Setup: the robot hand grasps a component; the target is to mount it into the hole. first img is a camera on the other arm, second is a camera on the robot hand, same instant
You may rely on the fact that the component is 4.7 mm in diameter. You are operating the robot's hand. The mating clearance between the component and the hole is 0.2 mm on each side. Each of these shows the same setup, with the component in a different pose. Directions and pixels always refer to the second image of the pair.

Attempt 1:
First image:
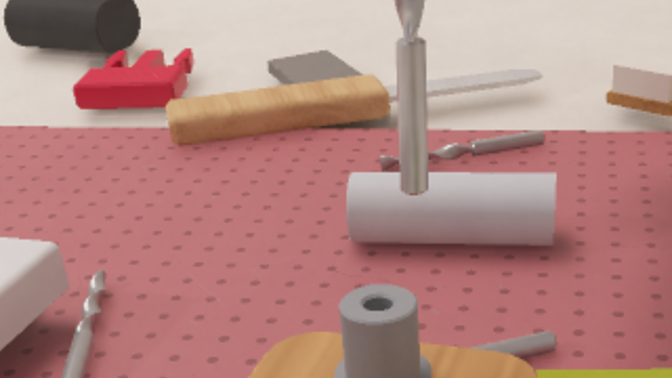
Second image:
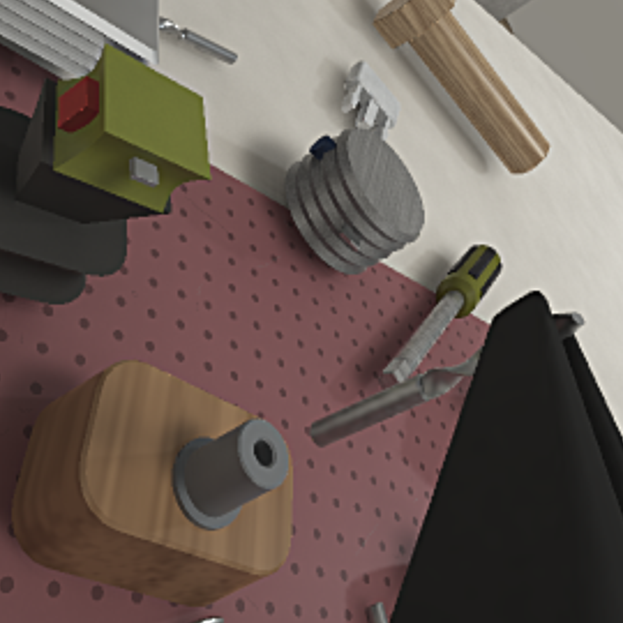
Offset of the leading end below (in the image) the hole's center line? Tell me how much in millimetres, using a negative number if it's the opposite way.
+2
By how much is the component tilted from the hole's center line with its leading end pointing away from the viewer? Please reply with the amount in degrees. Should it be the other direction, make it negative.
+2.1
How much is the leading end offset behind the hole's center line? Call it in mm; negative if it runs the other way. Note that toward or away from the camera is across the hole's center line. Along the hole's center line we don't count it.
-8
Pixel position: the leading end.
[317, 434]
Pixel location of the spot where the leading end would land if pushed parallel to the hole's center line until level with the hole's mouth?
[242, 475]

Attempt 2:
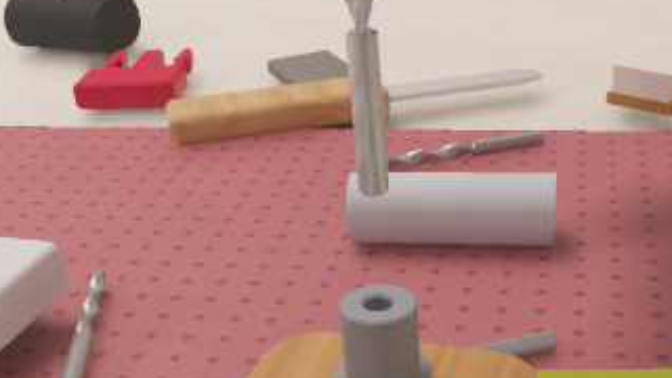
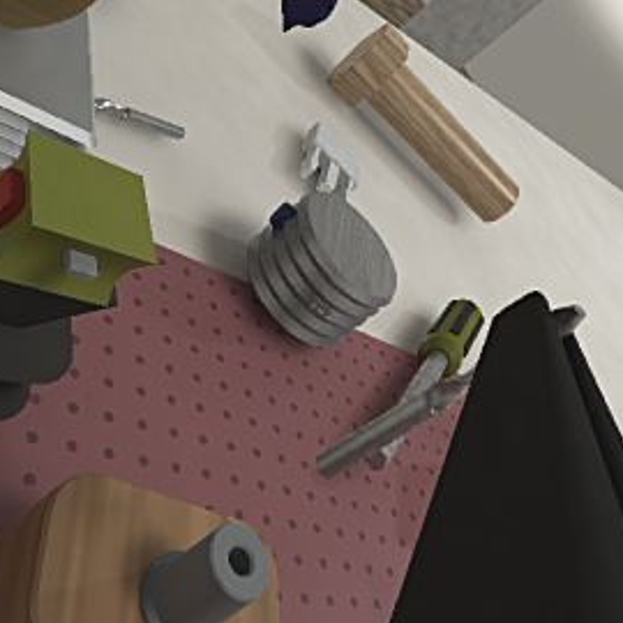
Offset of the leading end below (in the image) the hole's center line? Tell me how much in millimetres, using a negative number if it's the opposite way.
-5
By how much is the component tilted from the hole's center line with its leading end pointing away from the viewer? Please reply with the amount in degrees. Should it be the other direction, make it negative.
+0.5
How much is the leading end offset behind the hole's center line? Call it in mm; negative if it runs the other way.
+1
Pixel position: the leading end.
[323, 467]
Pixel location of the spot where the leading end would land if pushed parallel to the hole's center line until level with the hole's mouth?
[232, 533]
